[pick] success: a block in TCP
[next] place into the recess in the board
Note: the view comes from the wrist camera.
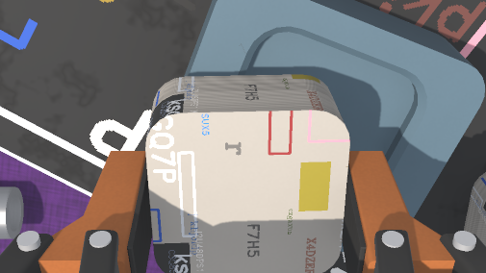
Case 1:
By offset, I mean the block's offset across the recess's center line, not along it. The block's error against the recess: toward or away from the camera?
Away
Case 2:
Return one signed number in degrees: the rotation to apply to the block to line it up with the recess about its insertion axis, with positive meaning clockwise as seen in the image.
22
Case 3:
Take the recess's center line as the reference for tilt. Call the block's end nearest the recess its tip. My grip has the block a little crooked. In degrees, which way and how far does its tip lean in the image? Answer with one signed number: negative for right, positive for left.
3°
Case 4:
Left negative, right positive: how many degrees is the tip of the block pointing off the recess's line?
-3°
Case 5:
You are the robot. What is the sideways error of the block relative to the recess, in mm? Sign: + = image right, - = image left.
-20.2 mm
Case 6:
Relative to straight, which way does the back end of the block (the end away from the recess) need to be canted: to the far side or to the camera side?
Camera side
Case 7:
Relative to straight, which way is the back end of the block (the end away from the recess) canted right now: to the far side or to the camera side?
Far side
